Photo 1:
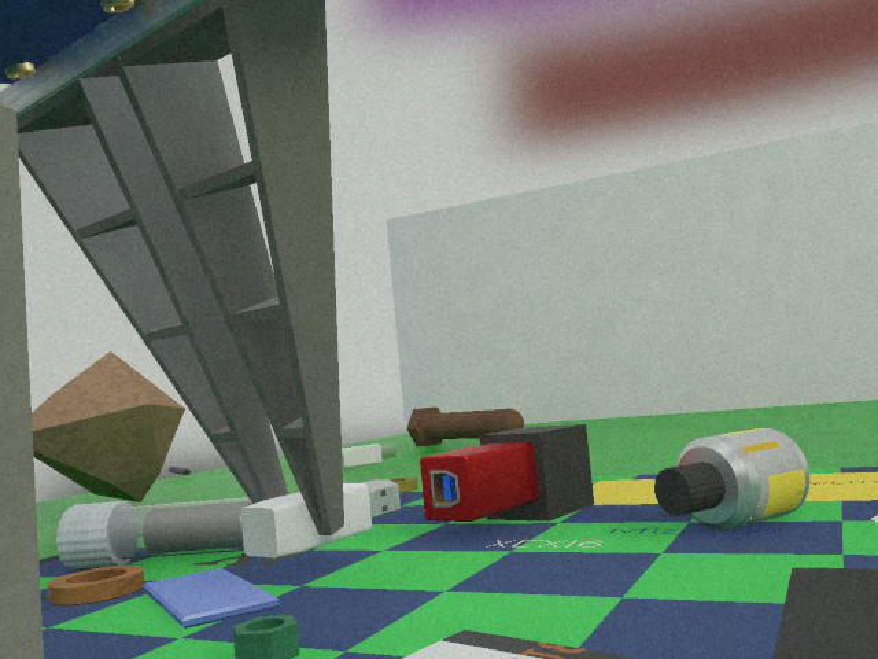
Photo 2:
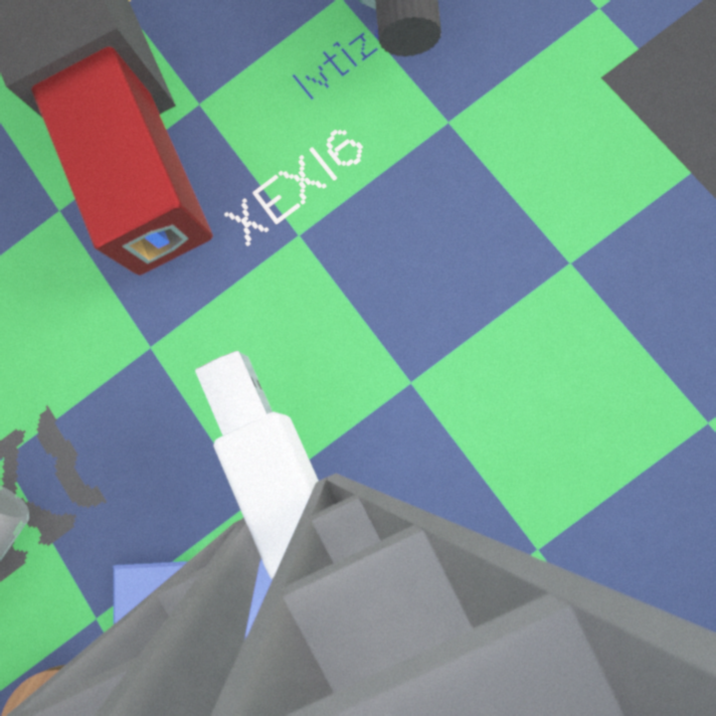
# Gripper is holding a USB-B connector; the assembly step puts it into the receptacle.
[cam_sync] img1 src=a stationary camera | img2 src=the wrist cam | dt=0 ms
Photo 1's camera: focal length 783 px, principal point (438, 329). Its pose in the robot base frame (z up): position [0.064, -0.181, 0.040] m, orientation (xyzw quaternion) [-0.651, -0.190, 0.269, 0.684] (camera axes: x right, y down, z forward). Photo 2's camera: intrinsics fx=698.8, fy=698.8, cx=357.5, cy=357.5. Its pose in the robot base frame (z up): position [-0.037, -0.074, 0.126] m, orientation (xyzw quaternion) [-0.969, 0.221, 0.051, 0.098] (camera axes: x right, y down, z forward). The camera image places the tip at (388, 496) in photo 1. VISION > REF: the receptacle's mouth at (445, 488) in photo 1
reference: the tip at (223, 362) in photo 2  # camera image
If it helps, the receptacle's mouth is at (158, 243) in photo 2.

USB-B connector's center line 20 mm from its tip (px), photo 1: (327, 513)
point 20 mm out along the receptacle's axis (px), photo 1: (395, 501)
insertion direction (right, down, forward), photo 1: [0.62, 0.01, 0.79]
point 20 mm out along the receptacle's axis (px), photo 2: (200, 343)
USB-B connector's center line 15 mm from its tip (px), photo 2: (259, 444)
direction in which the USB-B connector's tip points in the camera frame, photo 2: [-0.42, -0.89, 0.19]
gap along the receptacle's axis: 25.5 mm
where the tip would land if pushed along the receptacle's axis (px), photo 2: (167, 232)
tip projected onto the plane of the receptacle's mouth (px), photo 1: (452, 480)

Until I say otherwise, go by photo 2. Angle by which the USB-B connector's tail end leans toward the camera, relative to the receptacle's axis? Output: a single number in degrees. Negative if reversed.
-1.2

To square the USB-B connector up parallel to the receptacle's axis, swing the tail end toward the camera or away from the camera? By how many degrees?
1.2 degrees toward

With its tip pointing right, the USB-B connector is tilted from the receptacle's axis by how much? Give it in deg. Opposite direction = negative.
-0.5

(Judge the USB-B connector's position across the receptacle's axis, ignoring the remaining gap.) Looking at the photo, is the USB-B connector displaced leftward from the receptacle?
No

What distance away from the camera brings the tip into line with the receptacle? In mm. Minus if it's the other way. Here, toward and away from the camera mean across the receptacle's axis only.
2.8

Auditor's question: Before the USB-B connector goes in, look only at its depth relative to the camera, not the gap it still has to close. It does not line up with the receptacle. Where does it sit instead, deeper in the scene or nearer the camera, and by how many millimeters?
Nearer the camera, 2.8 mm
